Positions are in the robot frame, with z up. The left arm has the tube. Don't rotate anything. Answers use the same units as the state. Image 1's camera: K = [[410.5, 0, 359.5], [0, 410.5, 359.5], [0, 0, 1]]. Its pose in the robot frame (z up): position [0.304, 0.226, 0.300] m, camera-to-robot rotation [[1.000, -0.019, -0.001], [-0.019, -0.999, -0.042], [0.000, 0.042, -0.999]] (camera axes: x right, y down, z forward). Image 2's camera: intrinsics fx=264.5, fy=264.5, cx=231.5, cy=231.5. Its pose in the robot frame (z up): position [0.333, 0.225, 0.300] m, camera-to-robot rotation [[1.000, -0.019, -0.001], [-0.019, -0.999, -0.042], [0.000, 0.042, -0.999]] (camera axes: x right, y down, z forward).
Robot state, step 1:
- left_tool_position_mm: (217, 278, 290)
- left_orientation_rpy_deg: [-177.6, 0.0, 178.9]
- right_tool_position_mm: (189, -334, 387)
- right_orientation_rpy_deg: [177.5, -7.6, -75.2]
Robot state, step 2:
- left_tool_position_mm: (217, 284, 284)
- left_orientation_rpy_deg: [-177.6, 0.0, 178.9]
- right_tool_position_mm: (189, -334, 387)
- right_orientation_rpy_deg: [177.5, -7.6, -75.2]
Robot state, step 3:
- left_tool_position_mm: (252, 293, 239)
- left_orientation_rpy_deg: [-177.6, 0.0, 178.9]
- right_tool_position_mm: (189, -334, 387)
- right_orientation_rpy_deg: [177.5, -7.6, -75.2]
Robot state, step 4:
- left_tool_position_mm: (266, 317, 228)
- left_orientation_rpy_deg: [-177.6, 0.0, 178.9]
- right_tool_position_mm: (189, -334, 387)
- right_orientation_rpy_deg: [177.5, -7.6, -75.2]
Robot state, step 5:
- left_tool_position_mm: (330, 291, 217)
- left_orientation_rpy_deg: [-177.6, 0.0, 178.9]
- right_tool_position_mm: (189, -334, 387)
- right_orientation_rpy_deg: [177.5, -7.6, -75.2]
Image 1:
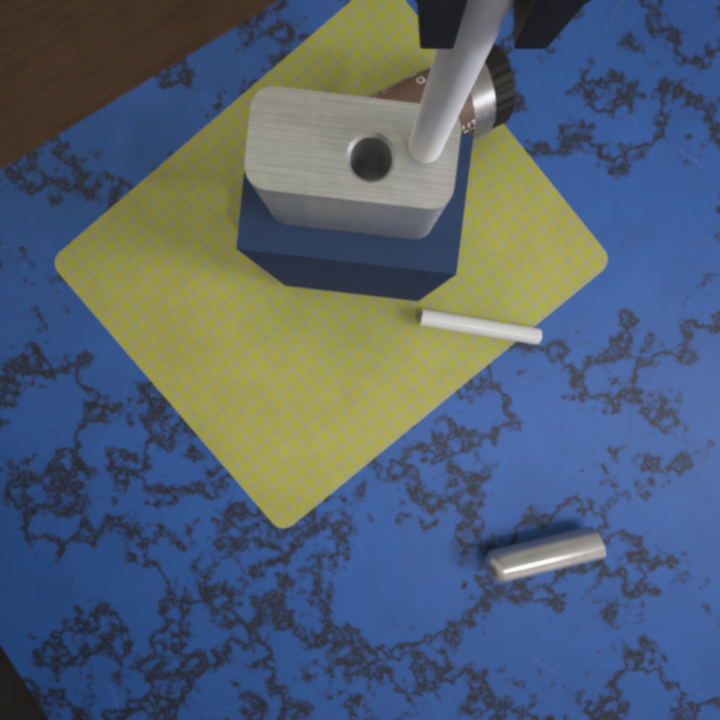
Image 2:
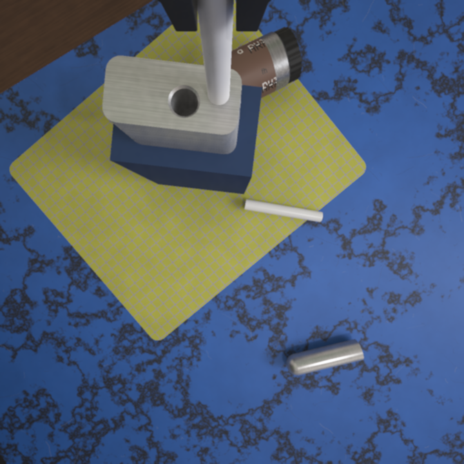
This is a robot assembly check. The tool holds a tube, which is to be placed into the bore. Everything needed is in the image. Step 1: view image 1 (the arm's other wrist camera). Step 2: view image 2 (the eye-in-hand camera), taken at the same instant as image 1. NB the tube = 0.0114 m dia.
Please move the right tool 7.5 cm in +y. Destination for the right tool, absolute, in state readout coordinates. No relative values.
(189, -259, 387)

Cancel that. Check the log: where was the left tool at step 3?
(252, 293, 239)

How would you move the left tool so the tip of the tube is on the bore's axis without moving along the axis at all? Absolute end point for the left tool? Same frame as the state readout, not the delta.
(312, 288, 217)
